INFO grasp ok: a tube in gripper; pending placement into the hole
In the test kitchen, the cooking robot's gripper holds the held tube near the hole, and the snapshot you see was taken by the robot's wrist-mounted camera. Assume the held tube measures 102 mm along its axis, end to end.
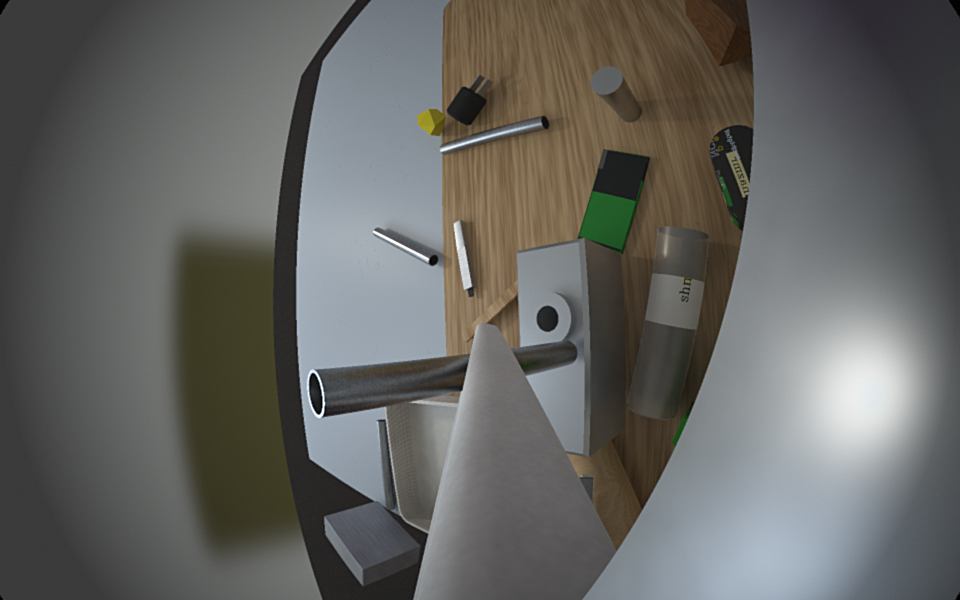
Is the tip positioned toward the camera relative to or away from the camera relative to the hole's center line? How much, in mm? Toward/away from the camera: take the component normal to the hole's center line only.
Toward, 10 mm
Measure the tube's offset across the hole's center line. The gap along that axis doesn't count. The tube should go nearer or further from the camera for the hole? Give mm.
Further, 10 mm.
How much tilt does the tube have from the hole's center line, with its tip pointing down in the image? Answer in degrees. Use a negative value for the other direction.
-1
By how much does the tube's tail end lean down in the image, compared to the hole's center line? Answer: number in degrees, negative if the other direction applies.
1
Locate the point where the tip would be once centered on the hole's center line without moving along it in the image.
(543, 318)
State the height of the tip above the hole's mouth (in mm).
3 mm
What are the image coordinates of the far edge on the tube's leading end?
(556, 353)
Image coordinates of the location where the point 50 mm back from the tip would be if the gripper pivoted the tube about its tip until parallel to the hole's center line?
(485, 366)
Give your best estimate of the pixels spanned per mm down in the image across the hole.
2.3
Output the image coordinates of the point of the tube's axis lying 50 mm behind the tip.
(484, 368)
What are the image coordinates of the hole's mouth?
(547, 318)
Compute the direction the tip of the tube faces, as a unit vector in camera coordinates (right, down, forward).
[0.69, 0.01, 0.73]
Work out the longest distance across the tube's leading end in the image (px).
25 px
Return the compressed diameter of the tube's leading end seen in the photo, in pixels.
21 px
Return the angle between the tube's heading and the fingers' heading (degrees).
44 degrees
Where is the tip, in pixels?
(566, 352)
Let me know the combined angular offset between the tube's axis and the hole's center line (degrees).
1 degree
